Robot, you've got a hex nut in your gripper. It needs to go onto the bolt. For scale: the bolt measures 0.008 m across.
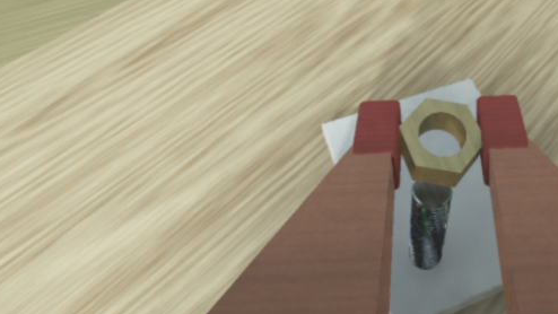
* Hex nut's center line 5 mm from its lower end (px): (441, 138)
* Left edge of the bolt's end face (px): (412, 186)
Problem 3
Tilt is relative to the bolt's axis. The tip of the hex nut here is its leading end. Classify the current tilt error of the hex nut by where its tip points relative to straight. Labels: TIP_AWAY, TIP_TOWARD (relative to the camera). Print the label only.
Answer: TIP_AWAY
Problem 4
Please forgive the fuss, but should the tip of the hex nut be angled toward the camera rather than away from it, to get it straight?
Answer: Yes
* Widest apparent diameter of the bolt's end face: 40 px
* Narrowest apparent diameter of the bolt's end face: 36 px
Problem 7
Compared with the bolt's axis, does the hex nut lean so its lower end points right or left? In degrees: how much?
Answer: Left, 4 deg
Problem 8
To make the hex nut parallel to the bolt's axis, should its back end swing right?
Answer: No
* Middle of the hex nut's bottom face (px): (437, 150)
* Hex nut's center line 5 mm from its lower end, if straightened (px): (439, 134)
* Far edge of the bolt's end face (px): (434, 170)
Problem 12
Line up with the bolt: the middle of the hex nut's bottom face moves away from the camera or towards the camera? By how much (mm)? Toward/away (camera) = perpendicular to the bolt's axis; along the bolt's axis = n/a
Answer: Towards, 2 mm
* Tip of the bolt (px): (432, 188)
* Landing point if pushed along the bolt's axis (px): (434, 180)
